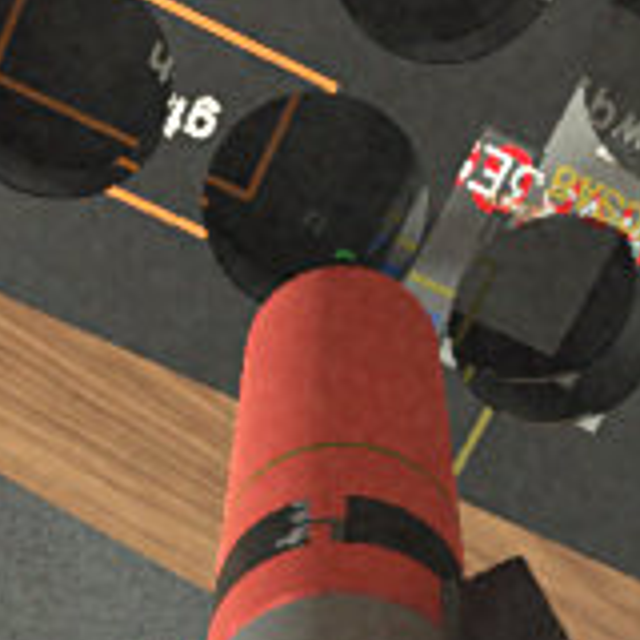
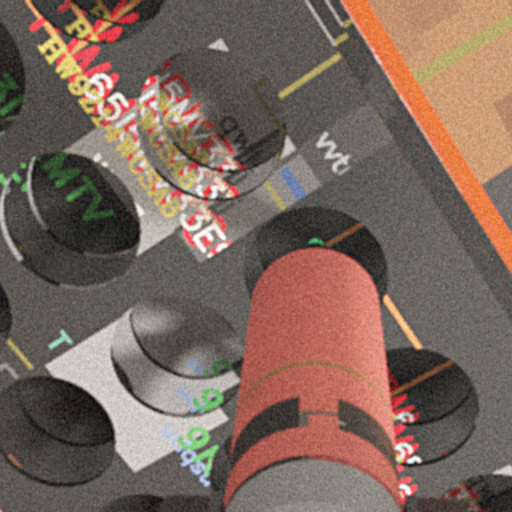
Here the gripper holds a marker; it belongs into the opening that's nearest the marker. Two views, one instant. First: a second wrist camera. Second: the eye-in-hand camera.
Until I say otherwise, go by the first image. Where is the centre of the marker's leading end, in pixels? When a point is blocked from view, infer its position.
(343, 258)

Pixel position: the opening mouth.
(315, 207)

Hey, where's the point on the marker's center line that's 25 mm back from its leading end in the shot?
(343, 353)

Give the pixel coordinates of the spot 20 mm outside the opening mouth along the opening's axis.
(326, 259)

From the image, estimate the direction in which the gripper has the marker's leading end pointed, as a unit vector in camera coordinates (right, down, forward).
[0.02, -0.48, 0.88]

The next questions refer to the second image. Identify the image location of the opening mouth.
(315, 275)

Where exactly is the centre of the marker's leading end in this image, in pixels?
(315, 244)

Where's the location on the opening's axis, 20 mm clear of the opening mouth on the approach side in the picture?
(302, 329)

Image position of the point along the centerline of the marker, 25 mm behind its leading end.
(315, 305)

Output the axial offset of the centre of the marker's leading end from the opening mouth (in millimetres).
1.1

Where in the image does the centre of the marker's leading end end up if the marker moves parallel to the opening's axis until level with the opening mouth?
(316, 241)

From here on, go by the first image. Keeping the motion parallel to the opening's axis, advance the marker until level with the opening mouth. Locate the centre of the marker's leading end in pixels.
(343, 255)

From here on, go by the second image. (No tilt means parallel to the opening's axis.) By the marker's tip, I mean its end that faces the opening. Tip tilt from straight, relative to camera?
3° away from the camera.

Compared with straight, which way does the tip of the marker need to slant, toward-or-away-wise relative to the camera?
Toward the camera

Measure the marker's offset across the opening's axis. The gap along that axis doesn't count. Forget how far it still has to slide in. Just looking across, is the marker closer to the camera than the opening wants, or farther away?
closer

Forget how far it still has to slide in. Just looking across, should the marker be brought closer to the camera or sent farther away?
farther away

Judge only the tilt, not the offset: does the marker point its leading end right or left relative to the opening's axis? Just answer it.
Left

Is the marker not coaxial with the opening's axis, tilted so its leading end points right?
No
